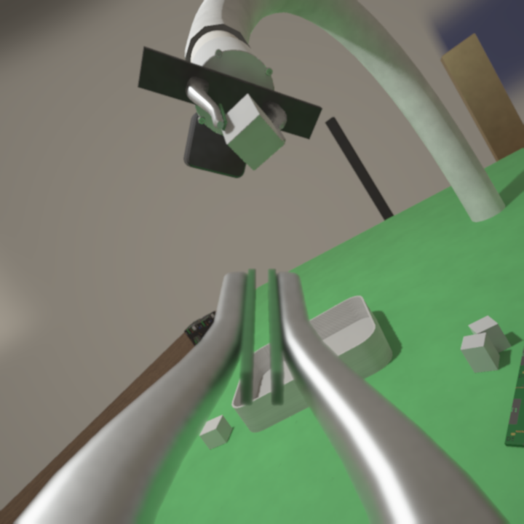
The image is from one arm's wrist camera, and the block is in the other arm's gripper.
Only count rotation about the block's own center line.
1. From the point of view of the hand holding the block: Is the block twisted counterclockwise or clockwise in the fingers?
counterclockwise
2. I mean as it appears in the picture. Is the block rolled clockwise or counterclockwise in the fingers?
clockwise
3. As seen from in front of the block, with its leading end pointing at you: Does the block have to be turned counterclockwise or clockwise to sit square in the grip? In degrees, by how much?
counterclockwise, 30 deg
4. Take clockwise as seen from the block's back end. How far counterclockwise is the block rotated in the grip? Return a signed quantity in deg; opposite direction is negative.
+30
